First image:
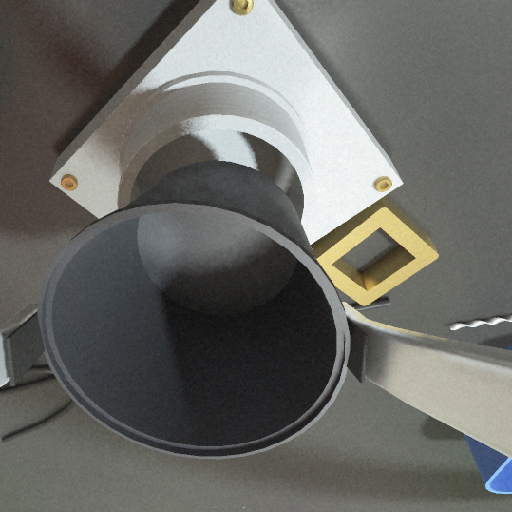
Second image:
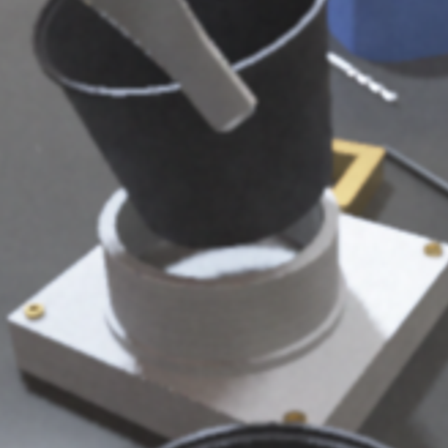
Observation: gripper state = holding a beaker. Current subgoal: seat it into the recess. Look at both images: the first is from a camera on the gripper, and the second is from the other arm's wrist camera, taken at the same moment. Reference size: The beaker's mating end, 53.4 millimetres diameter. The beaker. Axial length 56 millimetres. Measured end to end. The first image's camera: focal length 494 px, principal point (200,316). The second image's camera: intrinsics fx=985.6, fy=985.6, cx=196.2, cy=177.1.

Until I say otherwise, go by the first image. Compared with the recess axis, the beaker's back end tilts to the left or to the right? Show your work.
Leading end at (217,245)
50 mm back along its center line: (192,338)
If it were straight, that would be at (221,372)
The difference has a component of 27.5 px to the left
At about 4.16 px/mm, that's 27.5 / 4.16 = 6.6 mm
Its back end leans asin(6.6 / 50) = 8° that way, so its leading end points to the right
=> Left
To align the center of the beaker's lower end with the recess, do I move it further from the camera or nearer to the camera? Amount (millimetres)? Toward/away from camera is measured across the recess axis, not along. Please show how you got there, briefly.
The first image: leading end at (217,245), recess at (216,212)
The second image: leading end at (232,175), recess at (218,214)
Let g be the gap along the axis, d the offset away from the first image's camera, and s the offset to the right in the first image
s ≈ -0.3 mm
In the first image it looks 10.1 mm out along the axis: 0.57 g + 0.82 d = 10.1
In the second image it looks 10.1 mm out along the axis: 0.84 g + 0.13 d + 0.52 s = 10.1
Solving: g = 11.5 mm, d = 4.3 mm
=> Nearer, 4.3 mm
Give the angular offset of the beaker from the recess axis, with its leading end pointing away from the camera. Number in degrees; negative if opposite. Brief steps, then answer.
If it were straight, the beaker would be seen about 38° from end-on
It's seen about 26° from end-on
Its back end leans 38 - 26 = 12° nearer to the camera, so its leading end points further from the camera
=> 12
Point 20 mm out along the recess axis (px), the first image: (218,251)
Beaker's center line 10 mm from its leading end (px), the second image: (223,146)
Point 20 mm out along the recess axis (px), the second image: (214,149)
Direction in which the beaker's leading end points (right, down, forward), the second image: [0.25, 0.73, 0.64]
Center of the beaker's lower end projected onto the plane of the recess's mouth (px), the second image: (234,211)
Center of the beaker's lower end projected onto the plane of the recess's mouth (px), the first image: (216,223)
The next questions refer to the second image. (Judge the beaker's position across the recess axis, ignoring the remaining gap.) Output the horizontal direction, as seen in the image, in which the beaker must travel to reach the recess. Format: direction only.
left
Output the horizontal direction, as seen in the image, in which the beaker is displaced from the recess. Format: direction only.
right
